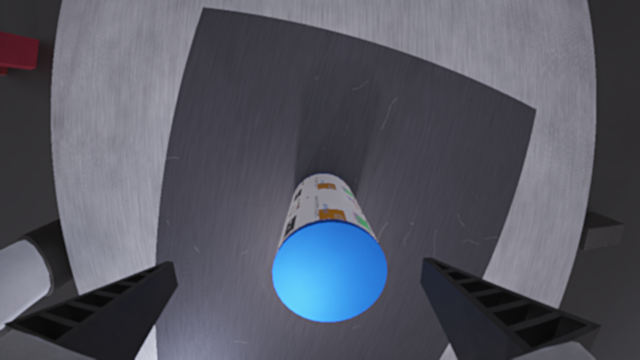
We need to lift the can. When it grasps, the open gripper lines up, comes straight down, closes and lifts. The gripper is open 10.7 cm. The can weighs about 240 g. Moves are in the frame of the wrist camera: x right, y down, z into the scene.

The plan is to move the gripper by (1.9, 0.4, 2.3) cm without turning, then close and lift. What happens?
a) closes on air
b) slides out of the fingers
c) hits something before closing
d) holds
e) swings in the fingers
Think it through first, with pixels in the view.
Open fingertips: (230, 270) and (441, 261)
Their height above the table: 12.6 cm
Way in: clear.
The fingers overlap it by 0.8 cm from their tips.
Width at the pads: 5.2 cm
Once gripped, the pads press on it head-on.
Weight: about 240 g
Center of mass: (325, 228), 0.1 cm horizontally from the middle of where it's gripped
The pads can hold that.
Answer: d

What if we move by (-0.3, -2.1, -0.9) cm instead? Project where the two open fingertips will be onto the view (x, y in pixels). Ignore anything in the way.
(155, 229) and (424, 225)

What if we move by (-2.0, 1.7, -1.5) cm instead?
(126, 313) and (379, 325)
